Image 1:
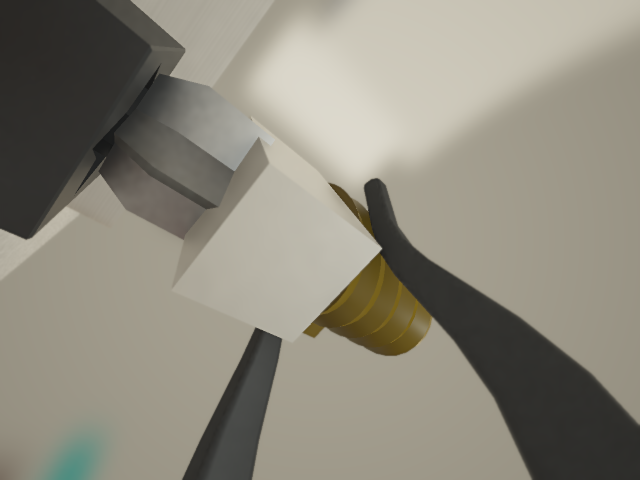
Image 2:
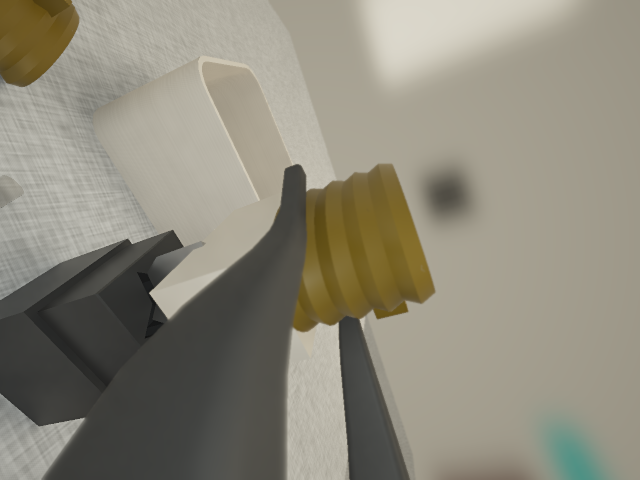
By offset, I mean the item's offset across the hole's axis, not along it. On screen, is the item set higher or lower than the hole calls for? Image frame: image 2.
higher
